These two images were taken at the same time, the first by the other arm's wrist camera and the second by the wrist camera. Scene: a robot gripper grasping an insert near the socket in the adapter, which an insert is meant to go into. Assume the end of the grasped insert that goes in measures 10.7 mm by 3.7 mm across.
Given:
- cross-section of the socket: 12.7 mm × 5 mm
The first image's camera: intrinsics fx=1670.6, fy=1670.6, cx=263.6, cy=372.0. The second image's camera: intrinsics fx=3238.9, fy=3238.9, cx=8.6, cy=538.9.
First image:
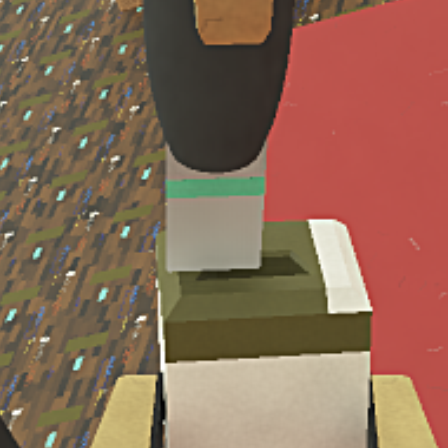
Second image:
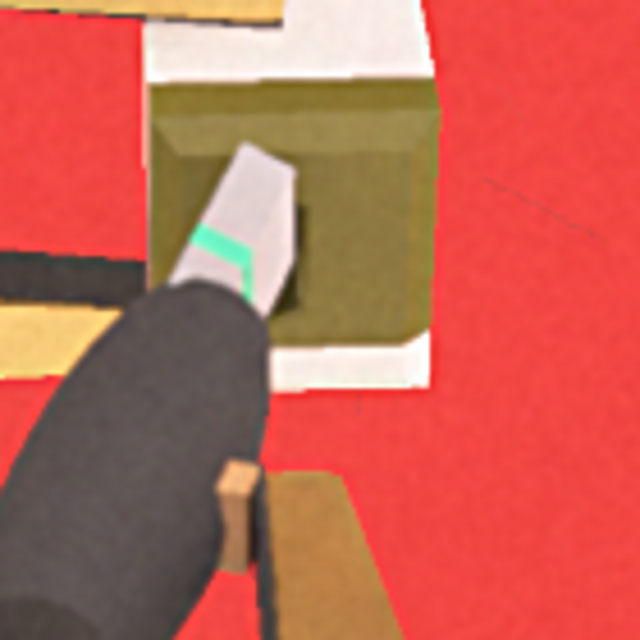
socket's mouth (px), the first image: [255, 264]
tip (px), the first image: [212, 258]
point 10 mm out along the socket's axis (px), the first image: [254, 186]
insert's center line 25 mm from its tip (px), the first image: [216, 91]
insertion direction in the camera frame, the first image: [0.00, 0.84, 0.54]
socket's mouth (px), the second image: [266, 262]
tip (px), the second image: [269, 209]
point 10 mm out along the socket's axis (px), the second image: [273, 335]
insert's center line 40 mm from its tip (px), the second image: [109, 528]
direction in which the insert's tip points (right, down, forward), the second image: [0.31, -0.57, 0.76]
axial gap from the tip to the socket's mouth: 1.0 mm
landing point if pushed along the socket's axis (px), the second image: [268, 202]
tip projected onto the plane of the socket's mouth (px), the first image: [212, 266]
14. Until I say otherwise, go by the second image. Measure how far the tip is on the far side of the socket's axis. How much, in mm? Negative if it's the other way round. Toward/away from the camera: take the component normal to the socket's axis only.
-4.9
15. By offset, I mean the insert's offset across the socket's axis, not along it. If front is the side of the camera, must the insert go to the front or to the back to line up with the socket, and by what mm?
To the back, 4.9 mm.
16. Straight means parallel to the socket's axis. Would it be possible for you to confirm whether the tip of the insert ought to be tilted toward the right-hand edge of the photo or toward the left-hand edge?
It ought to be tilted toward the left-hand edge.
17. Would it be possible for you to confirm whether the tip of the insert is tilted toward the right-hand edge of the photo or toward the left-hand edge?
It is tilted toward the right-hand edge.
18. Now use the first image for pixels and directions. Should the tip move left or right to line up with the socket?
right
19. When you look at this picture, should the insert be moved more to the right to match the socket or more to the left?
right
